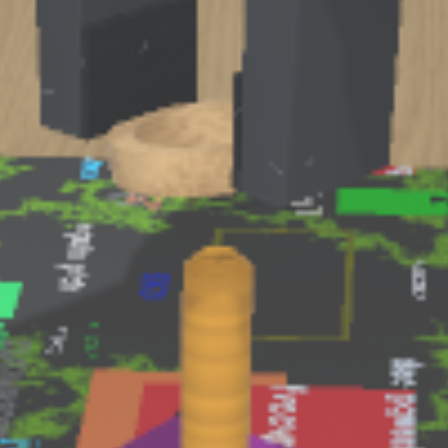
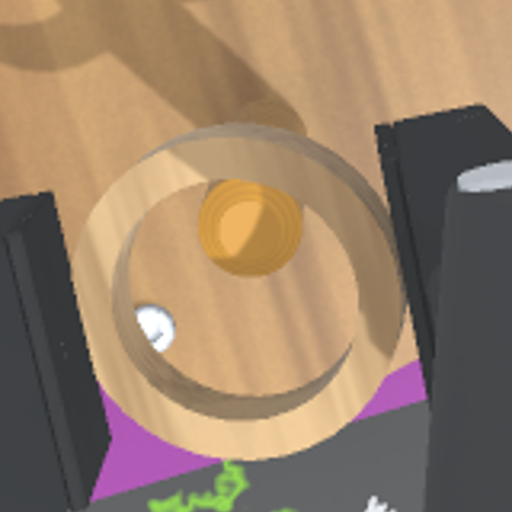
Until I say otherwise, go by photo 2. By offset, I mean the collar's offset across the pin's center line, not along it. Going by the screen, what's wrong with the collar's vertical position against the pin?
It's low
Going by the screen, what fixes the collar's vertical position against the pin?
Bring it higher
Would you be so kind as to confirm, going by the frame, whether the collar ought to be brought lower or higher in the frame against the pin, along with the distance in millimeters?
Higher, 2 mm
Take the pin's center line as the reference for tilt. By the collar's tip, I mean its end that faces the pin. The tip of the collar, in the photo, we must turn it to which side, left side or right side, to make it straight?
left
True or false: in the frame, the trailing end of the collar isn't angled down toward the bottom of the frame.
False
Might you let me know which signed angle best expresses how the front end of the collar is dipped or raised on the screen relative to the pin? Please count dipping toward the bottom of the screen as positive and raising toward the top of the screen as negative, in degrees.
-2°
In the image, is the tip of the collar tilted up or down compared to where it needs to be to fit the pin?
up
